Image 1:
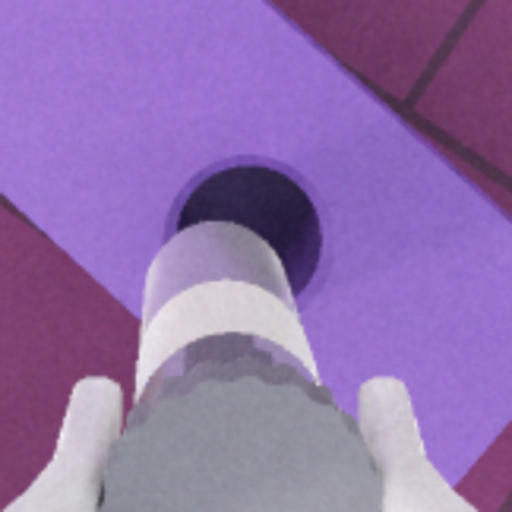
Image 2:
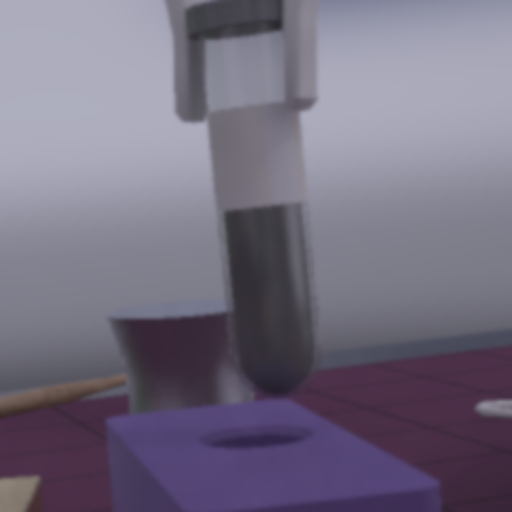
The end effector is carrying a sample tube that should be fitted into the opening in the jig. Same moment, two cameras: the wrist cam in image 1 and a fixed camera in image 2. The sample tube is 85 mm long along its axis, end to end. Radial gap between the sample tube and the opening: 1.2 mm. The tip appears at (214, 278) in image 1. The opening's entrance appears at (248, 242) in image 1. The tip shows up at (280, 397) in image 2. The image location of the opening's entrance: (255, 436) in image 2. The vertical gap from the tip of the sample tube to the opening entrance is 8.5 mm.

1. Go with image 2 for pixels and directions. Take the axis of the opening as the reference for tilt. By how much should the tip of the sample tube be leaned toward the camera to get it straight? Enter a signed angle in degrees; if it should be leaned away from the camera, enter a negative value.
-2°
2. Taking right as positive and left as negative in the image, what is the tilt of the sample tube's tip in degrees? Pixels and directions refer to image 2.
2°
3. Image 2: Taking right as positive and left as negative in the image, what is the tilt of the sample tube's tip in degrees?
2°
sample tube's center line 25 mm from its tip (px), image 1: (220, 327)
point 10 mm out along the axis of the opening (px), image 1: (249, 257)
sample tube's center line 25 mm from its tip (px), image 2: (269, 283)
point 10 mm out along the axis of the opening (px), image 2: (252, 392)
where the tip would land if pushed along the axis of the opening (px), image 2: (282, 434)
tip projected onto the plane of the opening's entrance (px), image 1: (215, 265)
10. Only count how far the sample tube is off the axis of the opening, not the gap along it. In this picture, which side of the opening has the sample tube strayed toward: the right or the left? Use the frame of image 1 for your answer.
It has strayed toward the left.
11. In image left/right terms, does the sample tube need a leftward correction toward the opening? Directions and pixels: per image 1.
No
